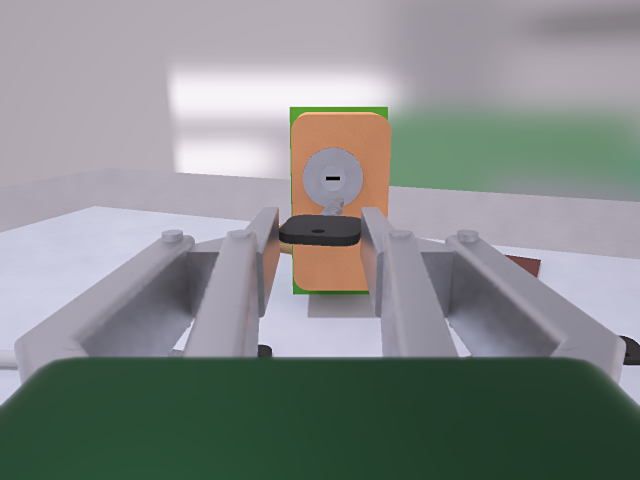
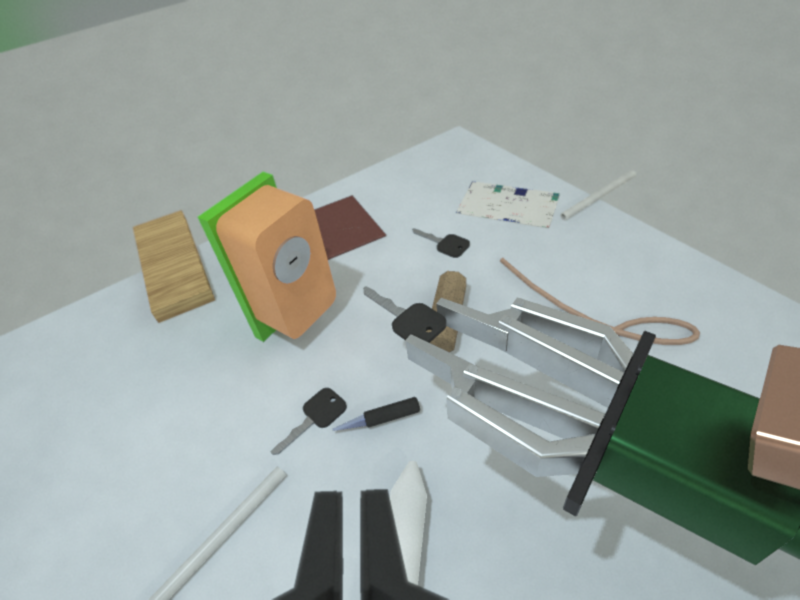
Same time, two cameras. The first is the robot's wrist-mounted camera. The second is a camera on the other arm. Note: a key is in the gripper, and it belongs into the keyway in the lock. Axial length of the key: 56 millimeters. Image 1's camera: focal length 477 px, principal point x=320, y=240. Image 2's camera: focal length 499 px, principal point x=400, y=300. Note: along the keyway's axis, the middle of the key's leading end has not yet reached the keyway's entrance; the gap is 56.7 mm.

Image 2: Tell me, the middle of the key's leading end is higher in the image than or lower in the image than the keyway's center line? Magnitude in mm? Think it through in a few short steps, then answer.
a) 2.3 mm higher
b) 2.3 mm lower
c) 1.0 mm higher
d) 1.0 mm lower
Tip at x=364, y=288, keyway at x=293, y=260
Gap along the axis ≈ 56.7 mm
Pushed straight in, it lands at x=294, y=257
Its miss has a component of 3.6 px toward the top of the picture
Scale that way ≈ 1.57 px/mm
Offset = 3.6 / 1.57 = 2.3 mm
Answer: a
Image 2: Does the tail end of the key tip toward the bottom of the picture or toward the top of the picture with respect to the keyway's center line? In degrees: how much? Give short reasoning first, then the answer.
Tip at x=364, y=288
50 mm back along its center line: x=427, y=330
If it were straight, that would be at x=437, y=319
The difference has a component of 13.1 px toward the bottom of the picture
At about 1.86 px/mm, that's 13.1 / 1.86 = 7.0 mm
Its tail end leans asin(7.0 / 50) = 8° that way, so its tip points toward the top of the picture
Answer: 8° down
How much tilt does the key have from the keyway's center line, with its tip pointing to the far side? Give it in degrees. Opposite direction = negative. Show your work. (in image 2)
If it were straight, the key would be seen about 59° from end-on
It's seen about 53° from end-on
Its tail end leans 59 - 53 = 6° to the near side, so its tip points to the far side
Answer: 6
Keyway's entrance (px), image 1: x=332, y=178
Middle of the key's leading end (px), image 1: x=341, y=199
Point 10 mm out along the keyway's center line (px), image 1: x=333, y=182
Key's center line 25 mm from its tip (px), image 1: x=331, y=214
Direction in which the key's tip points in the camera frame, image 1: [0.18, -0.29, 0.94]
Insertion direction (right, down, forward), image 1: [0.00, -0.30, 0.96]
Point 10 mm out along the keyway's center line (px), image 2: x=304, y=265
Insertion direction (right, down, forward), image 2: [-0.82, -0.36, 0.45]
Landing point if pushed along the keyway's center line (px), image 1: x=336, y=175
